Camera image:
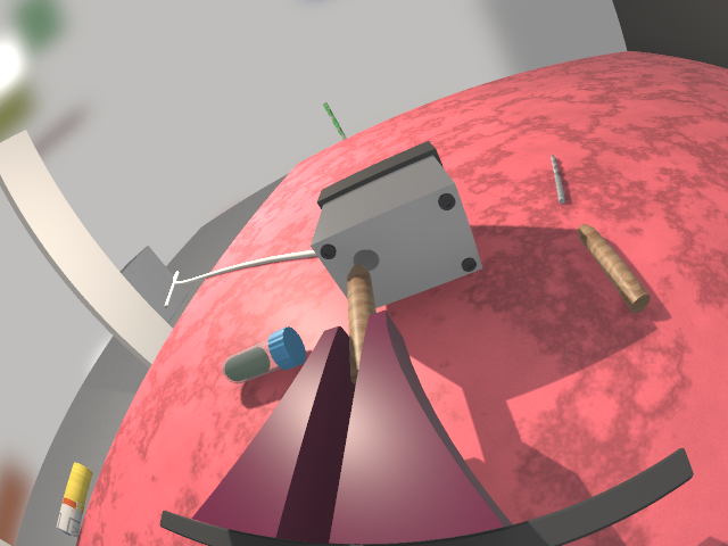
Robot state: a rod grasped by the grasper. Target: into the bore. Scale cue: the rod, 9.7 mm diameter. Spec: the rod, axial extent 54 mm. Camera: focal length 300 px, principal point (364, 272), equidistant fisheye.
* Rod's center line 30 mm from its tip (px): (362, 320)

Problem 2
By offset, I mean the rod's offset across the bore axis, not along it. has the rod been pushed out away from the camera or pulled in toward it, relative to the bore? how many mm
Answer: pushed out away from the camera, 3 mm

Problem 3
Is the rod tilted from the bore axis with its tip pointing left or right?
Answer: Left
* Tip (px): (358, 270)
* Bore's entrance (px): (366, 260)
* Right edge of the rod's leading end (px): (365, 270)
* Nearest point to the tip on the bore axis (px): (366, 263)
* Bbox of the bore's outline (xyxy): [353, 249, 379, 271]
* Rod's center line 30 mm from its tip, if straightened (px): (356, 322)
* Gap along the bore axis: 2 mm
